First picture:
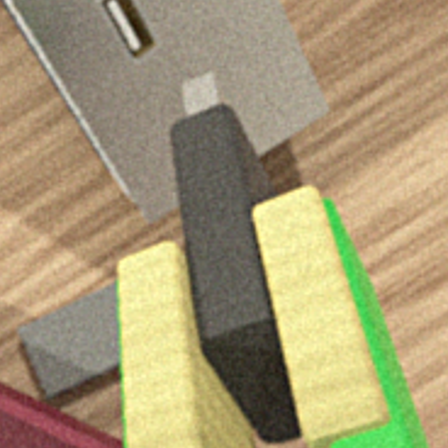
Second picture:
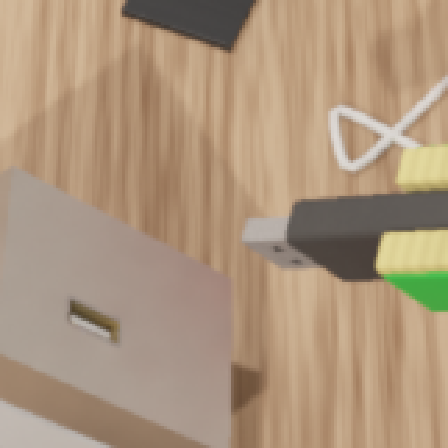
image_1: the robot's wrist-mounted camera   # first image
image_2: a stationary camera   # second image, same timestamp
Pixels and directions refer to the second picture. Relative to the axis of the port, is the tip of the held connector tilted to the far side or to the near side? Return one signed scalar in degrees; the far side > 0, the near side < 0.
6

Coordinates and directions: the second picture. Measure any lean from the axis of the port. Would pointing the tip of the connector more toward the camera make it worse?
No

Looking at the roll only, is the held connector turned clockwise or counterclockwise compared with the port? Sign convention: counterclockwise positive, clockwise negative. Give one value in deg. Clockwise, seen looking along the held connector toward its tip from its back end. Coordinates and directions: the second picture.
0

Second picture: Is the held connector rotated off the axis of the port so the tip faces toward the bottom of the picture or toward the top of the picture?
Up

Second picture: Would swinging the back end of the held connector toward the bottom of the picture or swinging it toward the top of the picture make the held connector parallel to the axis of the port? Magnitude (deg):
18° up

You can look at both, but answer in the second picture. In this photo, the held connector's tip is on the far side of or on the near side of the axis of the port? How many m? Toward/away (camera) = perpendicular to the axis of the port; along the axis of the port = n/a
0.001 m to the far side
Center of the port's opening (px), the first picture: (129, 23)
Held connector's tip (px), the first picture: (215, 111)
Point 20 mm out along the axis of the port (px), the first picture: (163, 53)
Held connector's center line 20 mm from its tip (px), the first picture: (234, 207)
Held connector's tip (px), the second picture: (264, 244)
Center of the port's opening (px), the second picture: (94, 321)
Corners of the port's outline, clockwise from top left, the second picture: (69, 298), (119, 322), (118, 344), (68, 320)
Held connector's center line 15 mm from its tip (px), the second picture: (333, 241)
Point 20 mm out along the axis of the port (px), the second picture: (166, 283)
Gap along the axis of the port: 0.042 m
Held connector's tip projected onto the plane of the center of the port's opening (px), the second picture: (102, 328)
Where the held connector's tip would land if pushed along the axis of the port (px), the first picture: (131, 35)

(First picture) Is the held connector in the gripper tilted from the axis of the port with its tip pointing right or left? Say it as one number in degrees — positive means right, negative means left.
11

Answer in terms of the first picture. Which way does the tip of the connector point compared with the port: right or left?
Right
